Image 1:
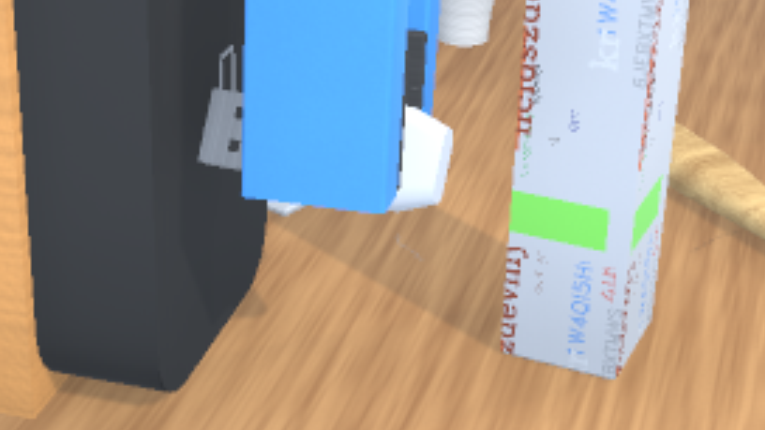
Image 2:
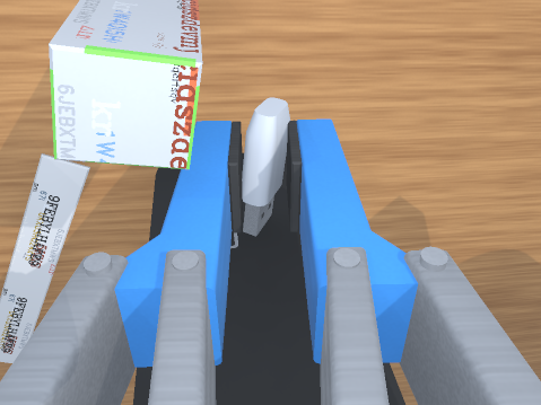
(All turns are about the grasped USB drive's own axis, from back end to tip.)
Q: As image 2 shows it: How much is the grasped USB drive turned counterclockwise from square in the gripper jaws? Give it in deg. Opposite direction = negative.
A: -24

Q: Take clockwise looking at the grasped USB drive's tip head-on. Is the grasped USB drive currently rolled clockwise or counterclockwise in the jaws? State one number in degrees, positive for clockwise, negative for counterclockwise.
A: -24
